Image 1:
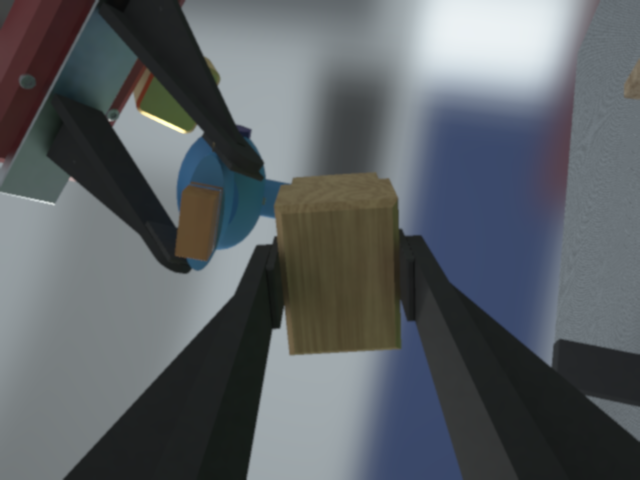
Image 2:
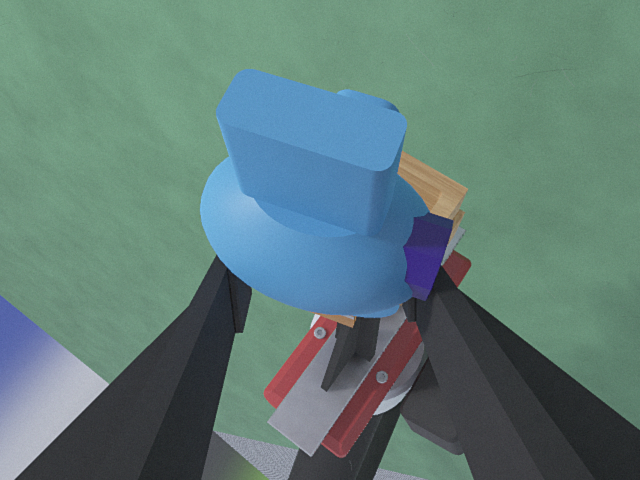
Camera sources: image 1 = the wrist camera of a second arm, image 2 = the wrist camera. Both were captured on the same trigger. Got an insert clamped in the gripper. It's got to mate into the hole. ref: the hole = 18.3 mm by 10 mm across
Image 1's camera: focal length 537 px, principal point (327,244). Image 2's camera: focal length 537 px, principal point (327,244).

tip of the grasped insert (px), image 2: (322,298)
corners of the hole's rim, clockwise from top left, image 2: (378,154), (443,192), (421,223), (355,183)
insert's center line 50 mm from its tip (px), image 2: (314,172)
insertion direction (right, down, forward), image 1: [0.00, 0.35, -0.94]
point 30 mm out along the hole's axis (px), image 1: (335,197)

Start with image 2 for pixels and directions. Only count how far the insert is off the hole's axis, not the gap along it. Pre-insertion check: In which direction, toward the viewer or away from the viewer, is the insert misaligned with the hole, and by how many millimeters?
Toward the viewer, 30.3 mm

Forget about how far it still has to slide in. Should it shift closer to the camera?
No

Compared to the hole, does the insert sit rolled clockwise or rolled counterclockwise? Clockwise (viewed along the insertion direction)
counterclockwise

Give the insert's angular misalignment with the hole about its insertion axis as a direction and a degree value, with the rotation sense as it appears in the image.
anticlockwise 15 deg
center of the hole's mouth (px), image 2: (399,187)
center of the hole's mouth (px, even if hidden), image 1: (337,232)
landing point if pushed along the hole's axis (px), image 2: (323,302)

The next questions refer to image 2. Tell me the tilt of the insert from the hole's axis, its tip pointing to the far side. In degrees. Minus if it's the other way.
0

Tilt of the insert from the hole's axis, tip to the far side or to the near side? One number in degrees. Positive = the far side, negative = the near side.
0
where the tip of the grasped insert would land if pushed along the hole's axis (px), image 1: (191,232)
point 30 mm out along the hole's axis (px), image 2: (417,106)

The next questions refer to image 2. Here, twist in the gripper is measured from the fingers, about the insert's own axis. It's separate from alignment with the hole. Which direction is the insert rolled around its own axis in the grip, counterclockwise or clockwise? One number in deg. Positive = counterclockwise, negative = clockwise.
-25
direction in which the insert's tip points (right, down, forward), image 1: [0.00, 0.35, -0.94]

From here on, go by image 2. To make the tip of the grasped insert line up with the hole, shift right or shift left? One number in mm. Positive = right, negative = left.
14.1

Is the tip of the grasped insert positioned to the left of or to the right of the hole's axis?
left
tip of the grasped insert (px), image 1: (194,228)
